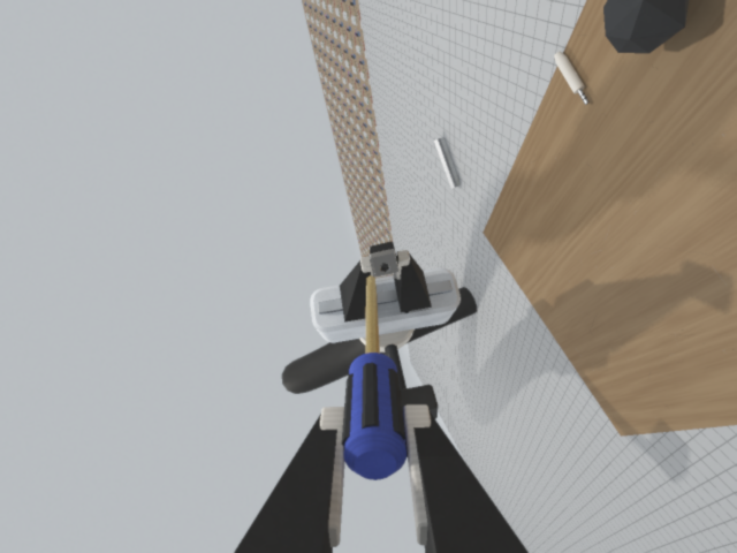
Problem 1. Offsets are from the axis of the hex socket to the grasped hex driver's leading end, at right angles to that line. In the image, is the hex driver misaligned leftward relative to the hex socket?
Yes
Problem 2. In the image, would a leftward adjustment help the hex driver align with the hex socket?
No
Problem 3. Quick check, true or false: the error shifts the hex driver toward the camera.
True
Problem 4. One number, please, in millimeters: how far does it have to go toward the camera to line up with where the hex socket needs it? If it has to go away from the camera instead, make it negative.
-4.4 mm
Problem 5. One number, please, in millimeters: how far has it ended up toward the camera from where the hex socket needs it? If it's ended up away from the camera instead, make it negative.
+4.4 mm
